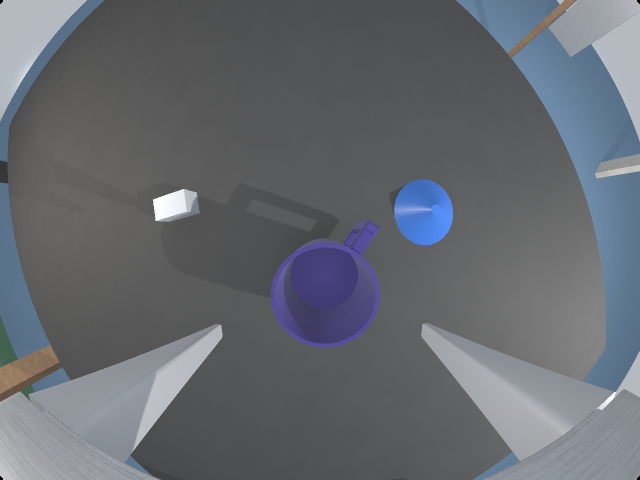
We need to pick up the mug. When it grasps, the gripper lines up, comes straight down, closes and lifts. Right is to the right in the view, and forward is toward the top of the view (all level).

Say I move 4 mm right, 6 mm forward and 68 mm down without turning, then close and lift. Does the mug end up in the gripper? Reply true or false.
false
